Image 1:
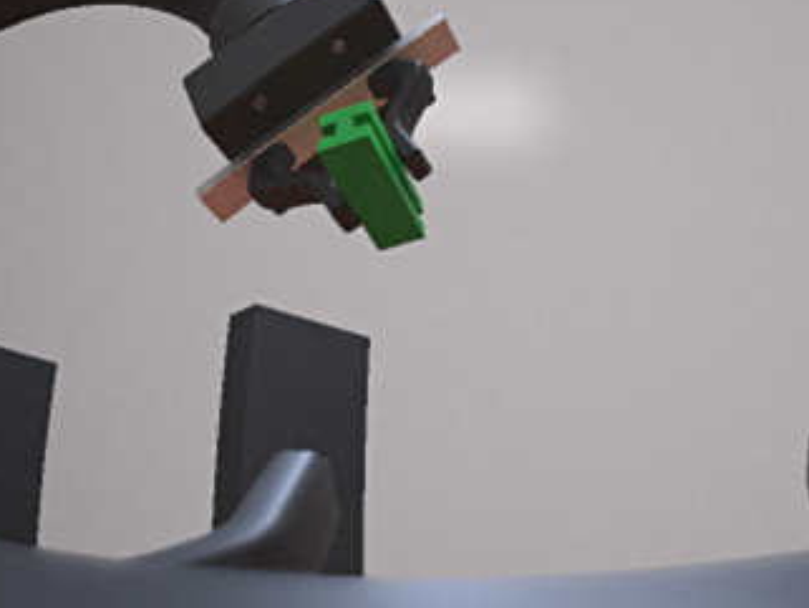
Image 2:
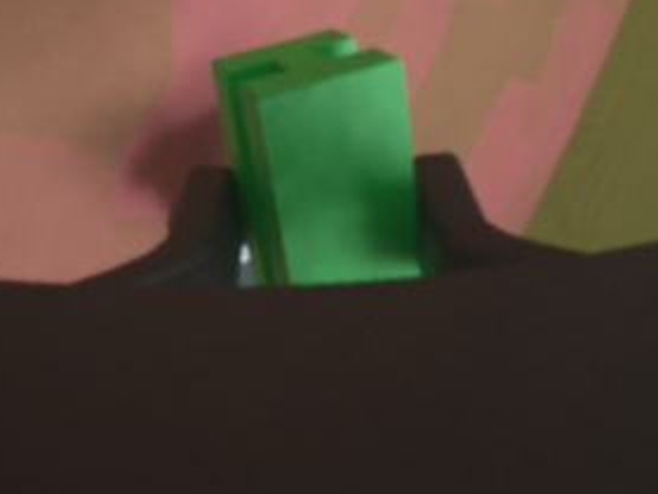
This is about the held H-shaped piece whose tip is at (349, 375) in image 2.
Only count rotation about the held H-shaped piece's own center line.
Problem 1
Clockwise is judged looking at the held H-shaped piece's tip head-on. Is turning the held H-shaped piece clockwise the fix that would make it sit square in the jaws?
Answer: No
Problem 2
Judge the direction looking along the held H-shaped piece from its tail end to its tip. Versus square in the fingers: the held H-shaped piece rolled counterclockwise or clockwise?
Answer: Counterclockwise
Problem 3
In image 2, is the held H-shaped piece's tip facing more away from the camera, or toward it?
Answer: Away
